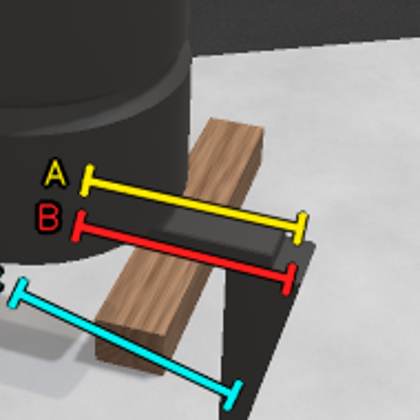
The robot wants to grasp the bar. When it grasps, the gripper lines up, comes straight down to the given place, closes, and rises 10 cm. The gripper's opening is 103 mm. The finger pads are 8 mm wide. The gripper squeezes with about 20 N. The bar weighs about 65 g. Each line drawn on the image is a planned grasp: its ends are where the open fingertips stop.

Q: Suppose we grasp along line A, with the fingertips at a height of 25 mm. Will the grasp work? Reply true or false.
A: false
